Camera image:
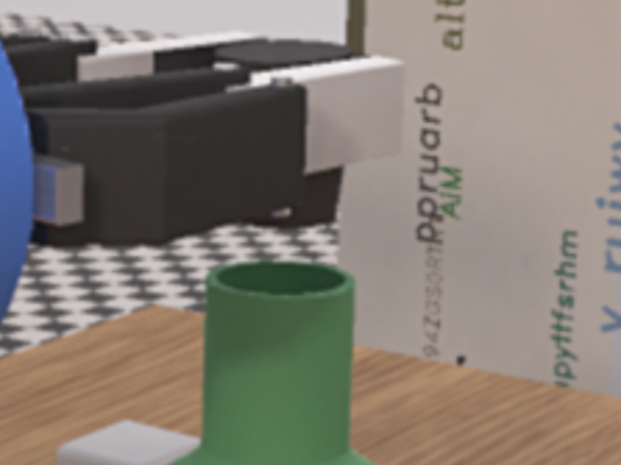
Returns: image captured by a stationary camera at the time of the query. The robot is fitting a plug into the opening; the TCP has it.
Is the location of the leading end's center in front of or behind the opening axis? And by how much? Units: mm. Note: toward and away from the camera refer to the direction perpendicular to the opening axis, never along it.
Can't tell exactly from this view: probably between 5.0 mm in front and 6.0 mm behind. I'd look again from closer, or from another side.

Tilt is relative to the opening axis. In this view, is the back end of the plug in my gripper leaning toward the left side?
Yes

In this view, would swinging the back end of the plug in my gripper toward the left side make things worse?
Yes

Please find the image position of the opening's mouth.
[280, 277]

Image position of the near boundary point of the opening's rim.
[280, 294]

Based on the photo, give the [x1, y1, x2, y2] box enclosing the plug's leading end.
[237, 206, 336, 230]

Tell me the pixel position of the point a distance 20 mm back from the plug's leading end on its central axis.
[285, 128]

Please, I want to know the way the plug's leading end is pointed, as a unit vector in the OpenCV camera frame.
[-0.01, 0.98, 0.22]

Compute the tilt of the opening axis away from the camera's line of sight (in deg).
75

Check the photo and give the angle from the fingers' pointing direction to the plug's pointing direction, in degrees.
88

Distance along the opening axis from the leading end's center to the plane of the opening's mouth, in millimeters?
13.7 mm

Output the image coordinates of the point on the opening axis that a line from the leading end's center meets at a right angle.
[282, 217]

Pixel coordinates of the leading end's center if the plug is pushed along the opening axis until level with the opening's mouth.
[284, 278]

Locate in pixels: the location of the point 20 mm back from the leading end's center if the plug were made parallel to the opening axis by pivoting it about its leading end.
[289, 127]

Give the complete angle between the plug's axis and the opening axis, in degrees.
3
